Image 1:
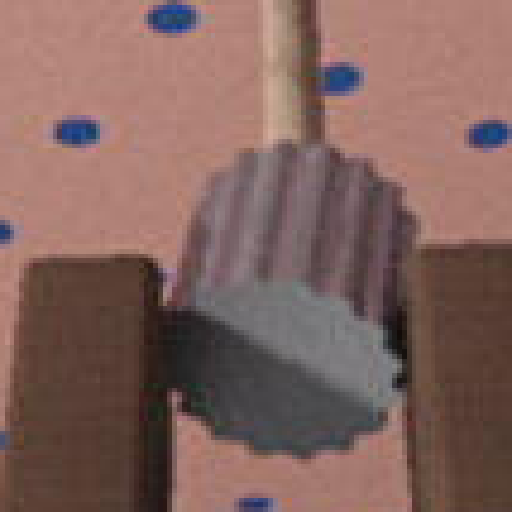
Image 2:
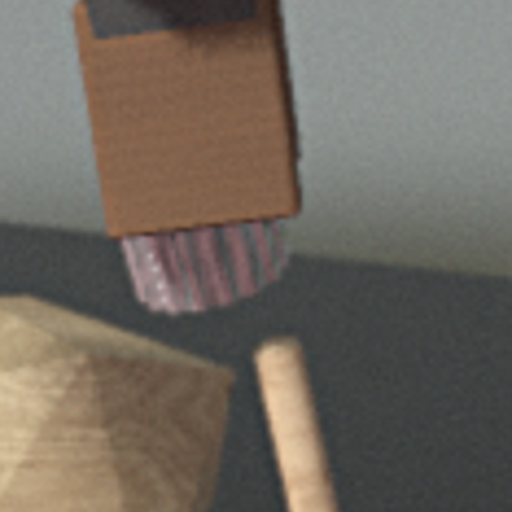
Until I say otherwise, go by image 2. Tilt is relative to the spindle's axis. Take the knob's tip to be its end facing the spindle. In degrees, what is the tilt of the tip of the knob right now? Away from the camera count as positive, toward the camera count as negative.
+9°

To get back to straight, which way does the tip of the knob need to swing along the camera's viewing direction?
Toward the camera

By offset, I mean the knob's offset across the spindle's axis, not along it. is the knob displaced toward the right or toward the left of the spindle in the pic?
toward the left

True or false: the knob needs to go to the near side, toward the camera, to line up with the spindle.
True
